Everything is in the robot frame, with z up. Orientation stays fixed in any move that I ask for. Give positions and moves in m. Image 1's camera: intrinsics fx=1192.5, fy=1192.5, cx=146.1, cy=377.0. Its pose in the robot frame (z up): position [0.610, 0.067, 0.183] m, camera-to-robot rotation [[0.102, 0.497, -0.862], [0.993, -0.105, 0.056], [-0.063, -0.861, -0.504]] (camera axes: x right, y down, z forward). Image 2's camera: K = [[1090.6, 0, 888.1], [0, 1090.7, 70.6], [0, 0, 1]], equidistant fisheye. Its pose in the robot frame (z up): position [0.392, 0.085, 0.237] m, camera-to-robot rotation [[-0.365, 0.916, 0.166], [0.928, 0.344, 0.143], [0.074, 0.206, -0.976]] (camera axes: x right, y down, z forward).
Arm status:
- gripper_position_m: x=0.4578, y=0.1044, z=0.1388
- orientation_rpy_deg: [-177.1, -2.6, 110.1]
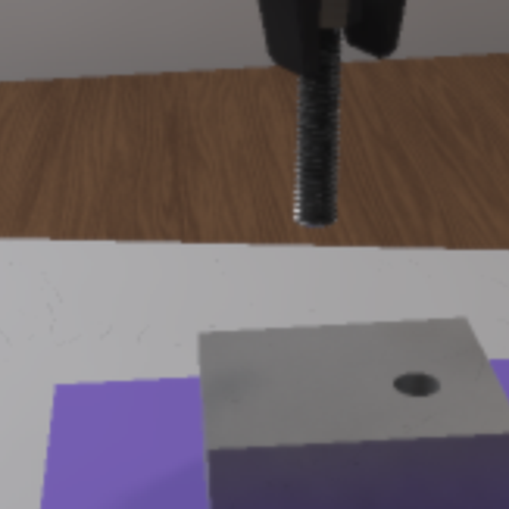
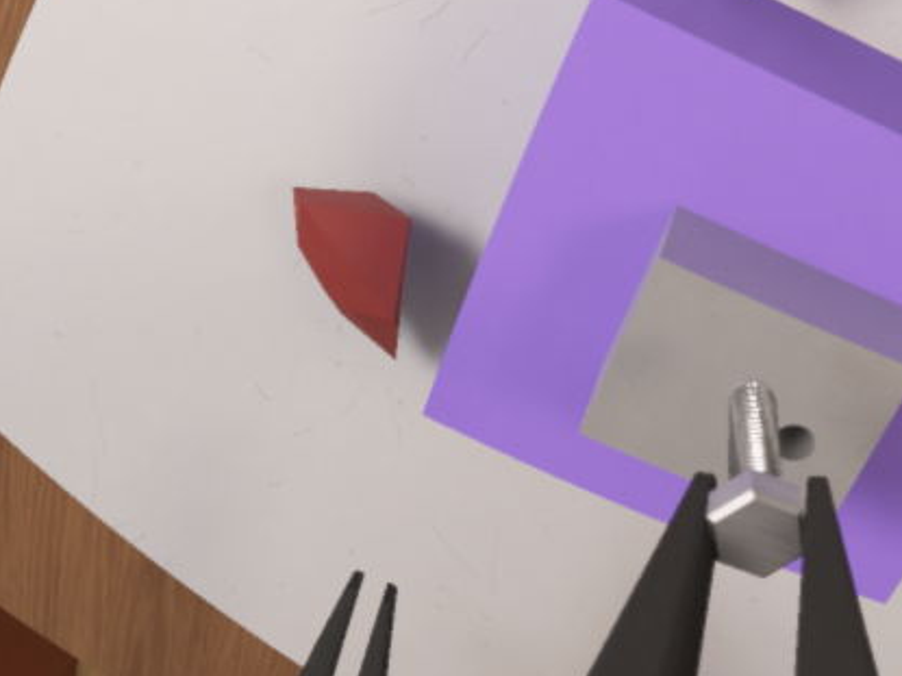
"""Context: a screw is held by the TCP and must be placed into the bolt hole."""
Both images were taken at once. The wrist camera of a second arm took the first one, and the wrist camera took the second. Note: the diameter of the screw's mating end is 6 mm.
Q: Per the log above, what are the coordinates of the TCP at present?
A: x=0.4578, y=0.1044, z=0.1388
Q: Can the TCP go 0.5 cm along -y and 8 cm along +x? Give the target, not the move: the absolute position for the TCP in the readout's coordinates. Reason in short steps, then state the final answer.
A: Now at x=0.4578, y=0.1044, z=0.1388
Move by x=0.0800, y=-0.0050, z=0.0000
x: 0.4578 + 0.0800 = 0.5378
y: 0.1044 - 0.0050 = 0.0994
z: 0.1388 + 0.0000 = 0.1388
Answer: x=0.5378, y=0.0994, z=0.1388
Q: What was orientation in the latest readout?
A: [-177.1, -2.6, 110.1]
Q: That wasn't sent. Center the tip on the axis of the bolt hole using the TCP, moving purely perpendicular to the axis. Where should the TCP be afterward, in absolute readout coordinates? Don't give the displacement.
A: x=0.4730, y=0.1152, z=0.1388
